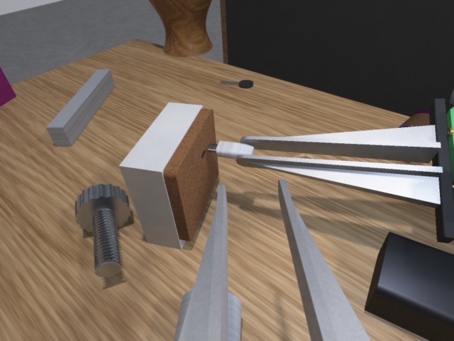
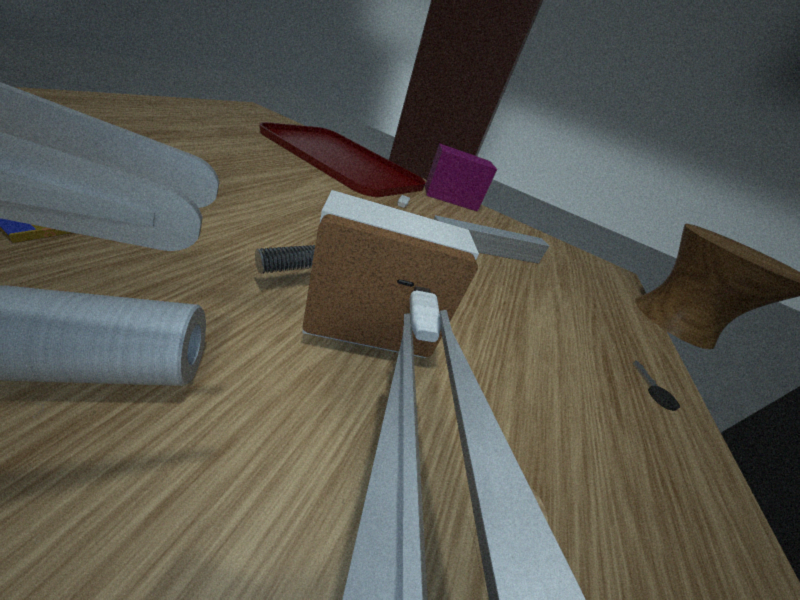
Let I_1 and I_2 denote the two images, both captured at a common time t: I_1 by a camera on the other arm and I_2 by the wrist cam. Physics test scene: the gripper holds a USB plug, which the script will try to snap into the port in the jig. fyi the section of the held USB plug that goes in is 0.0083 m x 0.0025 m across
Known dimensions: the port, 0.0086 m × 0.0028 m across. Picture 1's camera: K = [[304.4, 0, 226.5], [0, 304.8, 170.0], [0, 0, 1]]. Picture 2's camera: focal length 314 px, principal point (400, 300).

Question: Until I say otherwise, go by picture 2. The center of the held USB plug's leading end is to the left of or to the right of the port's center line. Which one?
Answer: right

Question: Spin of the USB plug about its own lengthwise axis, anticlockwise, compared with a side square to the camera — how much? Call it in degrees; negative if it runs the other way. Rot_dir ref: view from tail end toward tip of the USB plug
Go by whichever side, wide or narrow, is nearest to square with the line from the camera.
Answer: -21

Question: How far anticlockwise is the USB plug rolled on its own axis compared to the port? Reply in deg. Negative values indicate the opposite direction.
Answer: 4

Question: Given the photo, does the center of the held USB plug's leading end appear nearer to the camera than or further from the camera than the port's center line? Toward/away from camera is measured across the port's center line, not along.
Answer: further

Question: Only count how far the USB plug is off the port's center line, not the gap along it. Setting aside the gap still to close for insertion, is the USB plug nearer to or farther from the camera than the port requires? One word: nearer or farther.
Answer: farther

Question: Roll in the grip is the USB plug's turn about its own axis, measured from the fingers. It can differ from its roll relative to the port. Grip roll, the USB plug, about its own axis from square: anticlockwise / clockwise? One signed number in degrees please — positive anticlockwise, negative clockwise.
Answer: -20

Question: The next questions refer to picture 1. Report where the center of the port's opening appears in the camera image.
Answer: (203, 154)

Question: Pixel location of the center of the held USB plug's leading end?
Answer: (208, 147)

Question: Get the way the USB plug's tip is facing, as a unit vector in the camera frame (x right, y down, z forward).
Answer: [-0.97, -0.13, 0.22]

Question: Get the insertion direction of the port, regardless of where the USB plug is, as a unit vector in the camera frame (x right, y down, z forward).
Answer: [-0.97, -0.13, 0.22]

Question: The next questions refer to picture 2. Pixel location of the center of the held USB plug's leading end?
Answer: (422, 289)

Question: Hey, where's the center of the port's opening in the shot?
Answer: (405, 283)

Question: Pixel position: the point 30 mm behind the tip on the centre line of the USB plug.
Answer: (426, 331)

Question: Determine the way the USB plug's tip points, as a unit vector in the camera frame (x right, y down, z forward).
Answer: [-0.01, -0.61, 0.79]

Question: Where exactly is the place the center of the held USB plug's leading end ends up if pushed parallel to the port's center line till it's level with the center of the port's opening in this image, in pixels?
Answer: (421, 287)

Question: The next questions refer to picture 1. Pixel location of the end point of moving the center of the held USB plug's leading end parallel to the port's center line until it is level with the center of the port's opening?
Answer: (206, 147)
